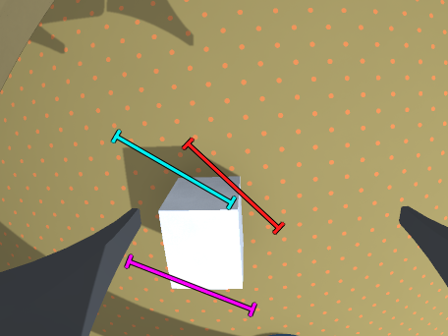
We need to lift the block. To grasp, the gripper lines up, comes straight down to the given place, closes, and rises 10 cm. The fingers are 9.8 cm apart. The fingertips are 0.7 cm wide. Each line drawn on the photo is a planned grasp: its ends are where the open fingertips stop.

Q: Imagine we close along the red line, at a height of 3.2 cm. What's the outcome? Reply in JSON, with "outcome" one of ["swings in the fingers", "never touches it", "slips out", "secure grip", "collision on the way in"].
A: {"outcome": "slips out"}
